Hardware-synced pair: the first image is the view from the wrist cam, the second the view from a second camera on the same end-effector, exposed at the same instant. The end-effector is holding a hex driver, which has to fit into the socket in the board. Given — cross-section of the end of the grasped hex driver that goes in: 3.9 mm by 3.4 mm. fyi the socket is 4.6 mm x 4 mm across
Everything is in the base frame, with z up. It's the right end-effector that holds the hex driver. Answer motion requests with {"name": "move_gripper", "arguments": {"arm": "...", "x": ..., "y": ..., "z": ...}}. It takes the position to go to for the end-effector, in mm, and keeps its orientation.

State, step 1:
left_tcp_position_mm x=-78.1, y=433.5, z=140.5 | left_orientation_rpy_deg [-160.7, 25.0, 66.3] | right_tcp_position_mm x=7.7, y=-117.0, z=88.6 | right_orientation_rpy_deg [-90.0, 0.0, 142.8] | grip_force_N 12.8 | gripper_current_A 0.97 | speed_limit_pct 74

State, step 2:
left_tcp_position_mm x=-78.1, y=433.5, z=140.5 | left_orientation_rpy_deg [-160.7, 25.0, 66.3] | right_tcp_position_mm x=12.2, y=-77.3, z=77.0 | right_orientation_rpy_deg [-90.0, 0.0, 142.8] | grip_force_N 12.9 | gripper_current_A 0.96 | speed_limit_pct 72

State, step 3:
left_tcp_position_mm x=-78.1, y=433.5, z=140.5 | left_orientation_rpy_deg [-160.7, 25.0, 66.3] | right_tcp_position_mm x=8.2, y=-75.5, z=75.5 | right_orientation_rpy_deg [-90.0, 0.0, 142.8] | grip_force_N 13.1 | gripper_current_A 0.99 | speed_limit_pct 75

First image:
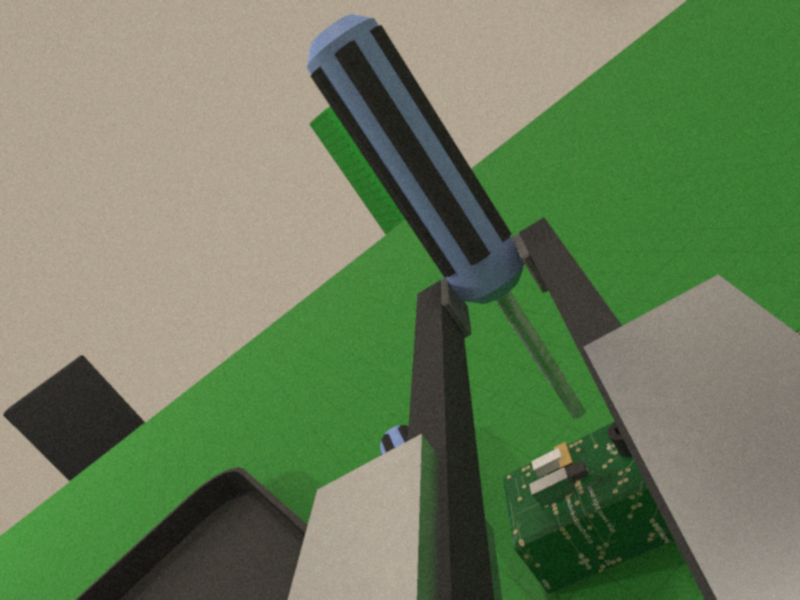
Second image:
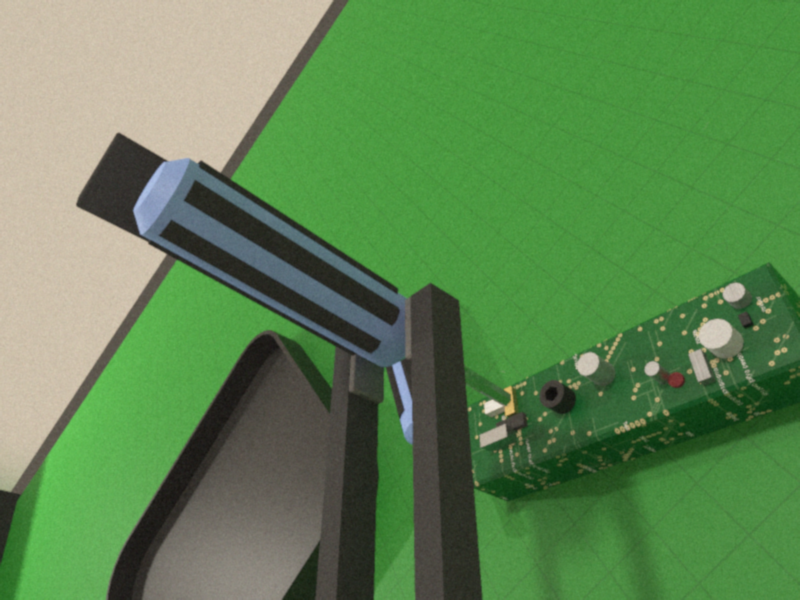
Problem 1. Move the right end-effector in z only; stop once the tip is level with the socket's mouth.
{"name": "move_gripper", "arguments": {"arm": "right", "x": 8.2, "y": -75.5, "z": 64.0}}
